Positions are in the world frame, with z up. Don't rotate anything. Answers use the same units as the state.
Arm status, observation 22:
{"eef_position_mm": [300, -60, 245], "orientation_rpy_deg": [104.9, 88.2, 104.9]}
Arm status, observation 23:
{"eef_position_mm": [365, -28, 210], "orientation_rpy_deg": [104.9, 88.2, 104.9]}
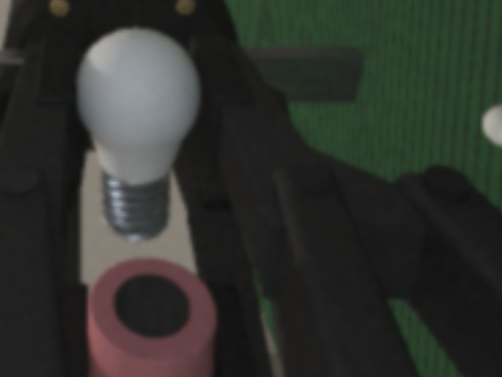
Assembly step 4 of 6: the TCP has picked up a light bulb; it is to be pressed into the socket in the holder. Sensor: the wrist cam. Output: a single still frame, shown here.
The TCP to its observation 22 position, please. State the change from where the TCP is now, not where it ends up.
[-65, -32, 35]
